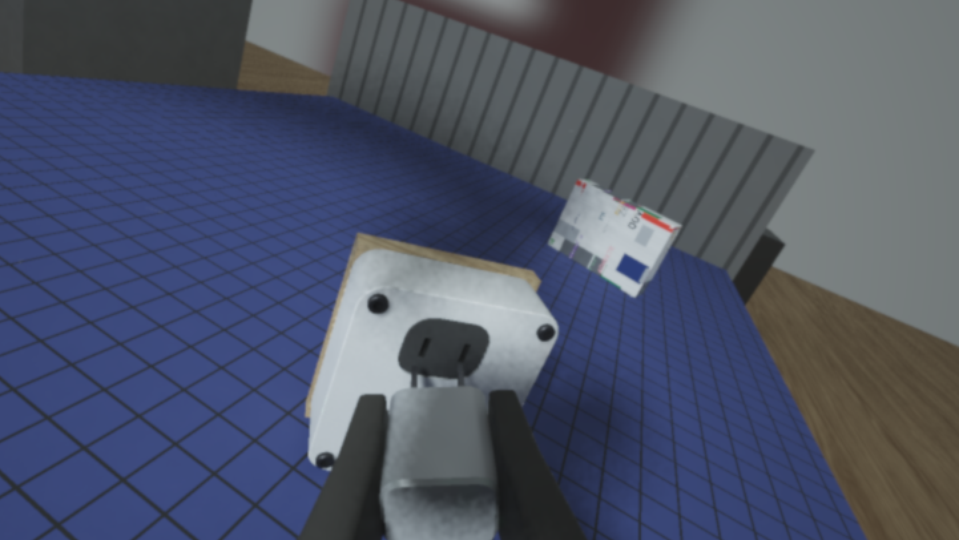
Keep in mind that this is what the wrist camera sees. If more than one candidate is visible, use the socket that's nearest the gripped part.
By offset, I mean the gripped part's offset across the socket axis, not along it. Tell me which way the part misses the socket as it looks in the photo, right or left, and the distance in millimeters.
Left, 4 millimeters

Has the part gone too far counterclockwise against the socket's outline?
Yes

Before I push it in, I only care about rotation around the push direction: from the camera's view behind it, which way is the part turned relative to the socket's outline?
Counterclockwise

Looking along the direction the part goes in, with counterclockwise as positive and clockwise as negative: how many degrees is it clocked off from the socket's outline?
20°

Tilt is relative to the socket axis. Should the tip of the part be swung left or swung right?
It should be swung left.

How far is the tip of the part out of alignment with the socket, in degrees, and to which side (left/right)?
9 degrees, right

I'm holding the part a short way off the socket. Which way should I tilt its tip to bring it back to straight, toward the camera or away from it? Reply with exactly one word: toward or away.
toward

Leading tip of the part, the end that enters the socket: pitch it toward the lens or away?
Toward the lens

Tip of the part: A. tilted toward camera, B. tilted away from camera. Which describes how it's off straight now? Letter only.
B
